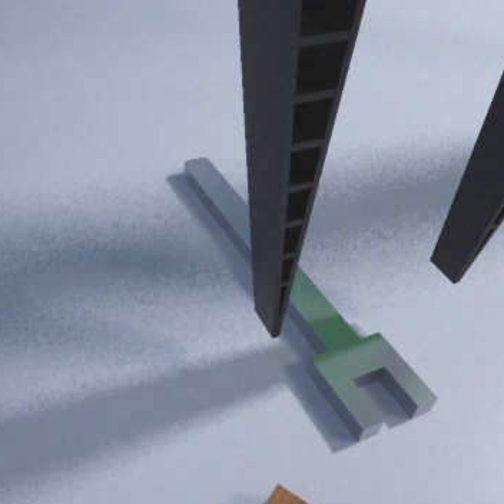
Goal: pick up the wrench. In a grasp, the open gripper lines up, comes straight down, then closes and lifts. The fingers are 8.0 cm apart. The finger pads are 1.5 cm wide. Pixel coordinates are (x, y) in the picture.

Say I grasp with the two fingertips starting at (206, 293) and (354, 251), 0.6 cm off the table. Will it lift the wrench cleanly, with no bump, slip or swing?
Yes
